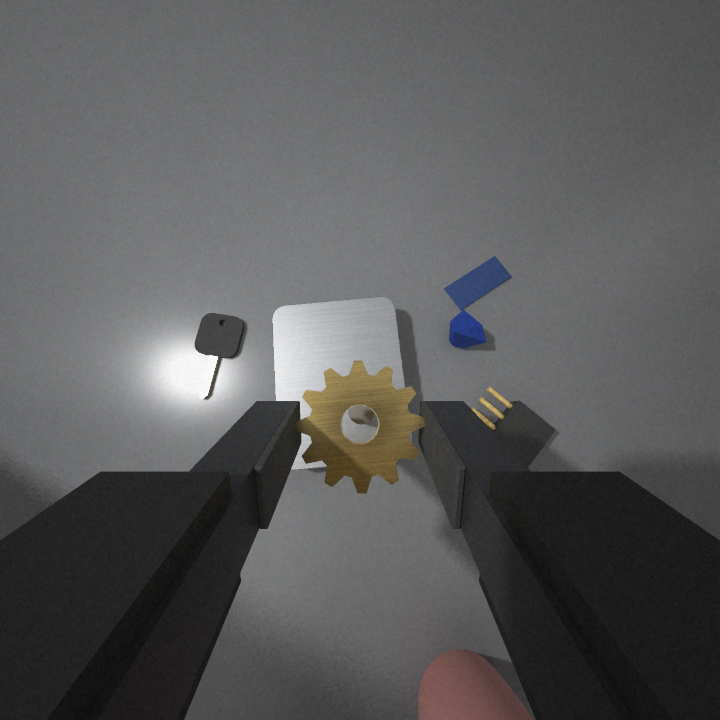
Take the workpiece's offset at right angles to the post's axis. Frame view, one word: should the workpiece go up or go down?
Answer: up
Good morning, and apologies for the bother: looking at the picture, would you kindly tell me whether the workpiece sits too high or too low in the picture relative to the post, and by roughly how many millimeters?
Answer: Too low, by 4.9 mm
